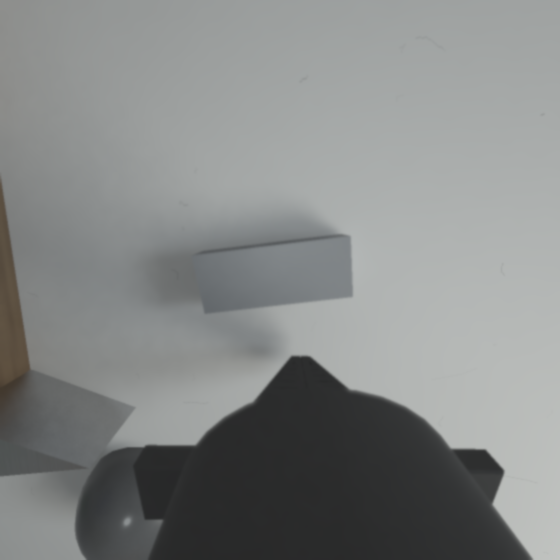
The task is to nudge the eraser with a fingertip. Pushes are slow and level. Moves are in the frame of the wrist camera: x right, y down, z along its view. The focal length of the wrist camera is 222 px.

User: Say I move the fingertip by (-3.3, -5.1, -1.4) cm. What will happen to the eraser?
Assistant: It slides, and turns clockwise by about 45° (seen from above).

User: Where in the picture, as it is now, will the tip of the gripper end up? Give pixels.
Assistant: (220, 252)

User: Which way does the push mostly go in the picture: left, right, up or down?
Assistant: up
